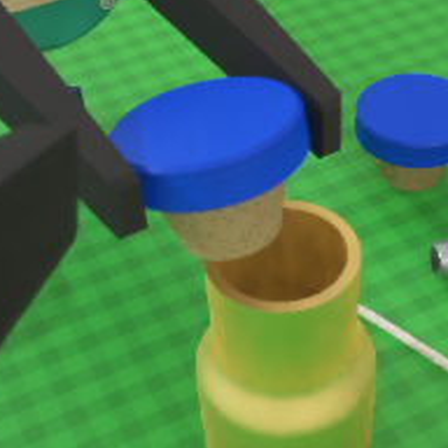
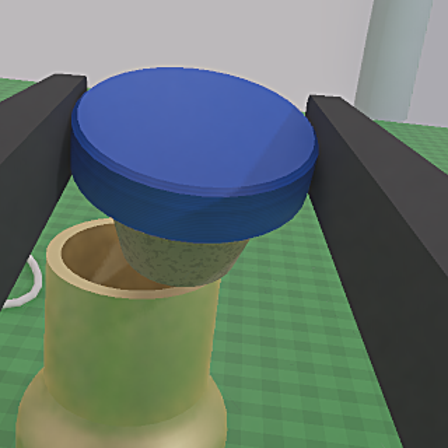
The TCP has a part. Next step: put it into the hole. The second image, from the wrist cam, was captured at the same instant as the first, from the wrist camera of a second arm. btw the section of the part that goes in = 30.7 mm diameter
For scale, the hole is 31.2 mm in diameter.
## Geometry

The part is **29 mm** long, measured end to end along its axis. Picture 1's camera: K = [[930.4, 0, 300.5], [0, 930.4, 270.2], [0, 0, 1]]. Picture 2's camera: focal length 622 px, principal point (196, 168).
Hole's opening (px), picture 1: (281, 252)
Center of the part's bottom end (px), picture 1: (232, 231)
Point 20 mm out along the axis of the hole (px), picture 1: (279, 188)
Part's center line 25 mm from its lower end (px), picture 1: (207, 135)
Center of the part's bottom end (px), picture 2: (179, 245)
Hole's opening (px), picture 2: (135, 252)
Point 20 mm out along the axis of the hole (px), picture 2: (142, 164)
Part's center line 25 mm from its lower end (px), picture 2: (194, 138)
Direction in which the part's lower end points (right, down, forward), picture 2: [-0.12, 0.83, 0.55]
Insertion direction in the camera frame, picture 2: [-0.10, 0.94, 0.32]
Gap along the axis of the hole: 6.0 mm
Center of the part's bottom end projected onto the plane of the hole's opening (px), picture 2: (176, 272)
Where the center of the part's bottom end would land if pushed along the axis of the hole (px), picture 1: (233, 250)
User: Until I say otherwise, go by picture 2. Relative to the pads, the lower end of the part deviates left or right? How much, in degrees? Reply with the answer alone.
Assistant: Left, 3°
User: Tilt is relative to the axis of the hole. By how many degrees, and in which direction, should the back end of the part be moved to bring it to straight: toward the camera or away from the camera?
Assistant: 15°, away from the camera
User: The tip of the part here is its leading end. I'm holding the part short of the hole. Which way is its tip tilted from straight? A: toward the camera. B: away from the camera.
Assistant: B
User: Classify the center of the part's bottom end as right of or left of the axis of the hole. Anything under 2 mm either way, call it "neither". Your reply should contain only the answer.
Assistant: Right
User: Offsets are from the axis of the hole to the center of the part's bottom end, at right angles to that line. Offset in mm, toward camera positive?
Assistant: 7.2 mm
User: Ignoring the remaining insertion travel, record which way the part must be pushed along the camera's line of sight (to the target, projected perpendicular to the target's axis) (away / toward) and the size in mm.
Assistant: Away, 7.2 mm
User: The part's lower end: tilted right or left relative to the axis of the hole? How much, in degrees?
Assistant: Left, 1°
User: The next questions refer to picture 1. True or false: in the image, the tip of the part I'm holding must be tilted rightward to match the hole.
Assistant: False
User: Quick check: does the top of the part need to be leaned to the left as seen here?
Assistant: No.
